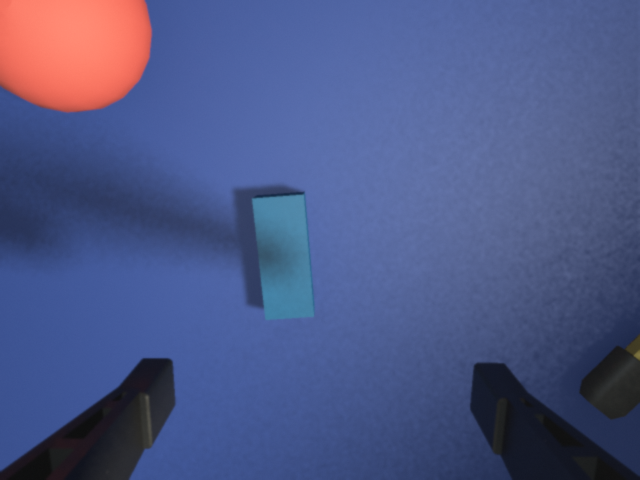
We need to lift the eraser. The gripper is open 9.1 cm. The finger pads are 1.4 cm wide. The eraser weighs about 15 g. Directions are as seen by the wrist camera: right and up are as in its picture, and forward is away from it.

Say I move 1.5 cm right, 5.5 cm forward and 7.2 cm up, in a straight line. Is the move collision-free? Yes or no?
Yes

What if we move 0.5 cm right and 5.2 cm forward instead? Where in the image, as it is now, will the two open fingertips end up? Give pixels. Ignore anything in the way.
[225, 343] and [440, 346]

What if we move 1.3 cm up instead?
[174, 339] and [471, 343]
